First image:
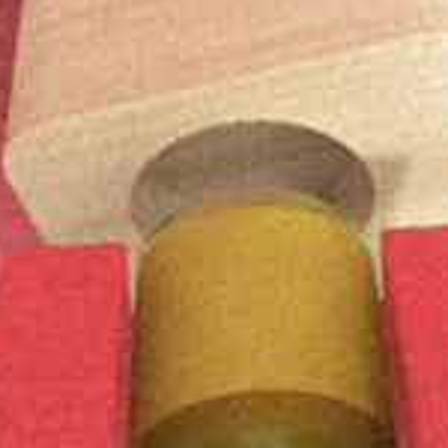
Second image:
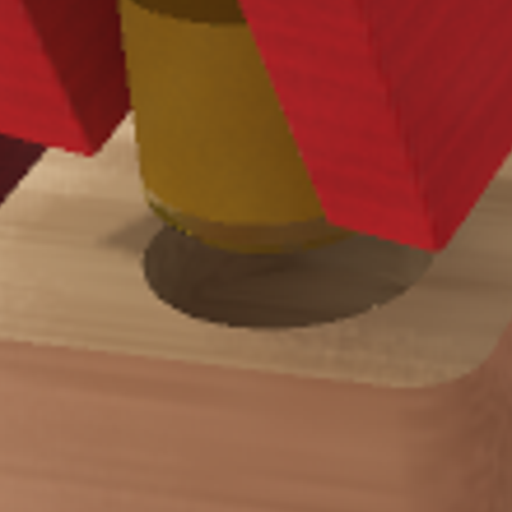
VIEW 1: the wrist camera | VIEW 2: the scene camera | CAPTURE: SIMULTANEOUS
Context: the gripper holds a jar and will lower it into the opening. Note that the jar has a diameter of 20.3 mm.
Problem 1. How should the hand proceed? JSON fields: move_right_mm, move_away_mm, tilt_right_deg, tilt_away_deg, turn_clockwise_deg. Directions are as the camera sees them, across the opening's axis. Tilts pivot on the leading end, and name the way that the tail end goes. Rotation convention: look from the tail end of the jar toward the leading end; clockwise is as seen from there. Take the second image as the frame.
{"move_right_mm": 0.0, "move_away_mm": 0.1, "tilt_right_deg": 0, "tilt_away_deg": 0, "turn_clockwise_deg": 0}

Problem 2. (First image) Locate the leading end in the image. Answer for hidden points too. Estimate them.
x=254, y=248

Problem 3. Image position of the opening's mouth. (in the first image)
x=253, y=203

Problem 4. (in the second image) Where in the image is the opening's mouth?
x=289, y=252

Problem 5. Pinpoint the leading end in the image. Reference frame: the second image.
x=283, y=197

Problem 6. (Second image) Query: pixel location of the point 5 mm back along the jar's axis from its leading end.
x=277, y=139

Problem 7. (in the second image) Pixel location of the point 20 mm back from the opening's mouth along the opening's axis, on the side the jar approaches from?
x=265, y=14

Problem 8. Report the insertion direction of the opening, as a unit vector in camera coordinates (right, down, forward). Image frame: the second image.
[0.05, 0.85, 0.52]

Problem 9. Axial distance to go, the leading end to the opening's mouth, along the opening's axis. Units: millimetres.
4.7 mm

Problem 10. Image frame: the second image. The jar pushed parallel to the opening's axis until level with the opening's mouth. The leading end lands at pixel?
x=288, y=252

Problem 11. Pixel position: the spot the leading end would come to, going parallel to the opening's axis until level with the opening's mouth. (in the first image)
x=253, y=203
